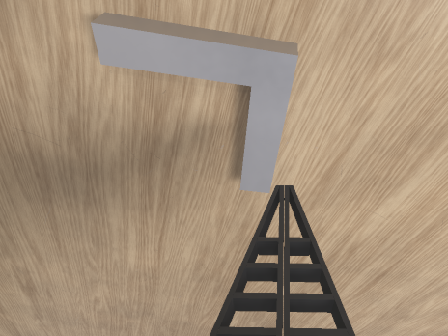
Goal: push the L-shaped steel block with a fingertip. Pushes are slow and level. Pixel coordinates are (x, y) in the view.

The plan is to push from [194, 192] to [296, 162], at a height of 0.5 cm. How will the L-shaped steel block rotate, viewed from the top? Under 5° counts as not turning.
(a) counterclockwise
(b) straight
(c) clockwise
a
